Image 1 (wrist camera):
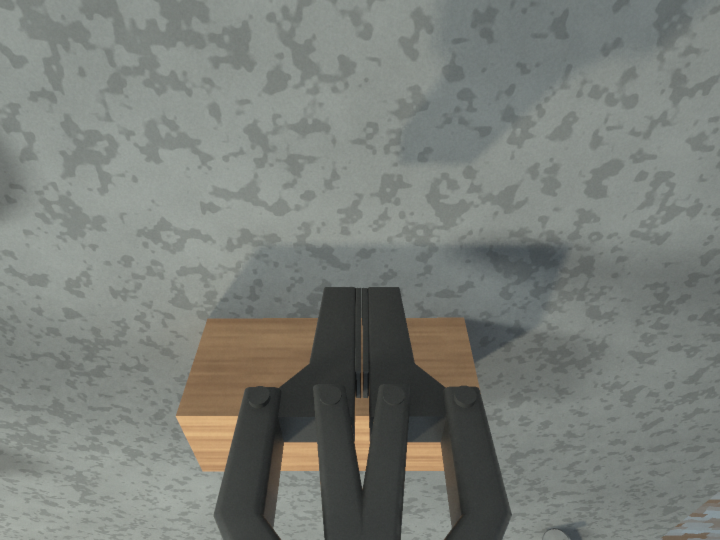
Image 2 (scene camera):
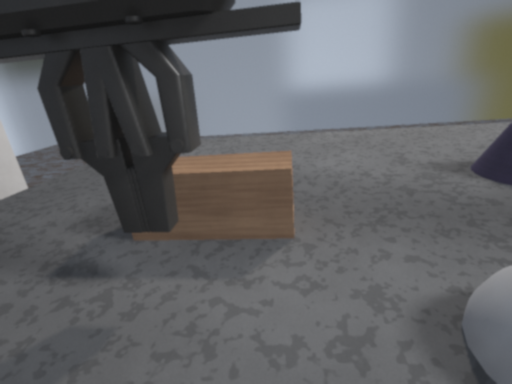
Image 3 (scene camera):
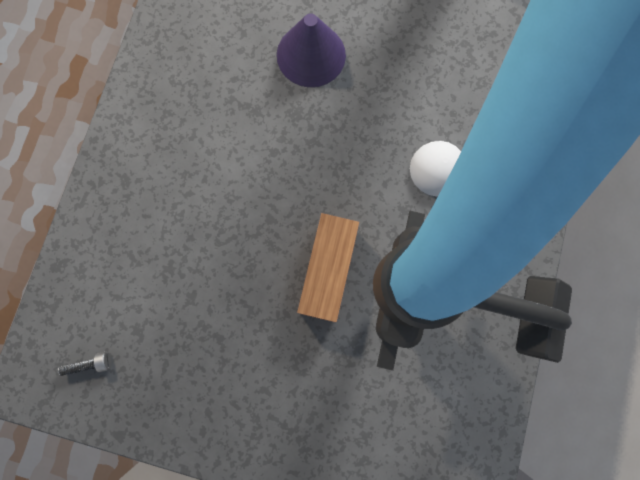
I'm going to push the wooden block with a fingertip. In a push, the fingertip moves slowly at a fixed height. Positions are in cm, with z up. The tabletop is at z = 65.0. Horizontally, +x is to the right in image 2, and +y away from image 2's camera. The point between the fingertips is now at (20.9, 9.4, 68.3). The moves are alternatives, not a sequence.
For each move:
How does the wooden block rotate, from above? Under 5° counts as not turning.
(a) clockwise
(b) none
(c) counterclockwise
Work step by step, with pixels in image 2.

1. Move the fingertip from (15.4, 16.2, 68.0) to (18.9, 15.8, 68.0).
Center of mass: (214, 194)
Path: (106, 187) to (156, 185)
The line of the push goes through the center of mass.
That leaves almost no lever to turn it.
Answer: b

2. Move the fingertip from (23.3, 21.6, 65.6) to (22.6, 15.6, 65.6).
Center of mass: (214, 194)
Path: (234, 183) to (218, 215)
The line of the push goes through the center of mass.
That leaves almost no lever to turn it.
Answer: b

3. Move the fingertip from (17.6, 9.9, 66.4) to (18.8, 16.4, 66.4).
Center of mass: (214, 194)
Path: (97, 259) to (162, 203)
Looking along the push, its line passes 3.9 cm left of the center of mass.
Pushing on the left turns it clockwise.
Answer: a

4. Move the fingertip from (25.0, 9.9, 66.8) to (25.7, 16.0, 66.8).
Center of mass: (214, 194)
Path: (249, 241) to (262, 191)
Looking along the push, its line passes 3.0 cm right of the center of mass.
Pushing on the right turns it counterclockwise.
Answer: c

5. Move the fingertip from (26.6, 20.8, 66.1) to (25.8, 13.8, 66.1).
Center of mass: (214, 194)
Path: (273, 178) to (266, 217)
Looking along the push, its line passes 3.4 cm left of the center of mass.
Pushing on the left turns it clockwise.
Answer: a
